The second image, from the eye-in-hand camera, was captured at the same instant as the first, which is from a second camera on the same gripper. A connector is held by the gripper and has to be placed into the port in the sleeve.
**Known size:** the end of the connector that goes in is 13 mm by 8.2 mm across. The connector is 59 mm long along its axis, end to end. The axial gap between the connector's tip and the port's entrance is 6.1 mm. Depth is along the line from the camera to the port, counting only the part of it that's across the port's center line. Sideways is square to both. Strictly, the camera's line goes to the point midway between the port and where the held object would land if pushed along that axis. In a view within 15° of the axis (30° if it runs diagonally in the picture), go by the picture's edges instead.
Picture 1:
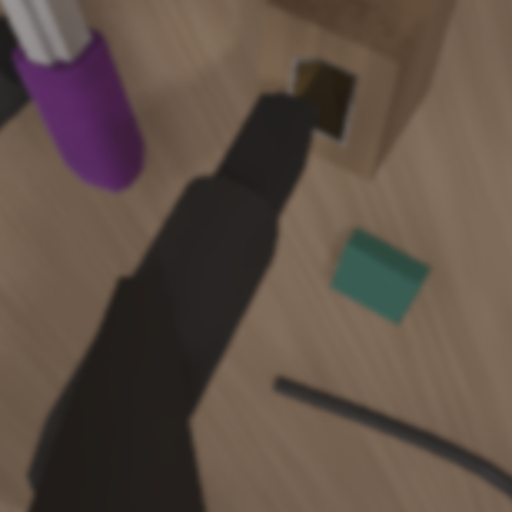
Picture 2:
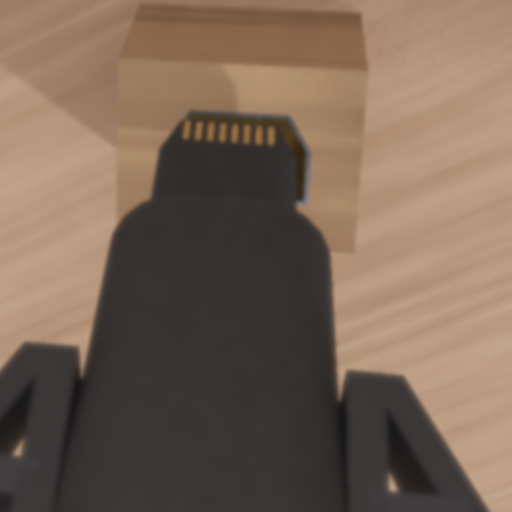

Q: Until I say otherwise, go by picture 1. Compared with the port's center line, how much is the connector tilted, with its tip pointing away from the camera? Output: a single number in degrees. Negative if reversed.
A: 3
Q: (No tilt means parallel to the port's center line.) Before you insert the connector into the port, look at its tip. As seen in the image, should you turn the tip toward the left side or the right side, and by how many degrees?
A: The right side, 5 degrees
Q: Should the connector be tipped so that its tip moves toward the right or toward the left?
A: Its tip should move toward the right.
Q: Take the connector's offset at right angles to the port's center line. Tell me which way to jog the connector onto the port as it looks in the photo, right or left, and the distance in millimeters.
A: Right, 2 millimeters
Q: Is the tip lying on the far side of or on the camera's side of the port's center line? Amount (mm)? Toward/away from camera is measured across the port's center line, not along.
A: far side, 1 mm
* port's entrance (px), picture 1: (320, 98)
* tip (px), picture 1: (285, 125)
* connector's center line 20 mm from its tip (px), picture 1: (224, 235)
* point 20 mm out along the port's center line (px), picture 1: (248, 199)
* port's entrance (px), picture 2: (237, 157)
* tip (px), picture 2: (226, 160)
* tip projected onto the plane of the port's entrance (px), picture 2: (230, 137)
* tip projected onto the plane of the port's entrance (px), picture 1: (306, 96)
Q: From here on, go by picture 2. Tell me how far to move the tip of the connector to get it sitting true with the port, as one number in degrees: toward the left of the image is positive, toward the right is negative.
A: -2°
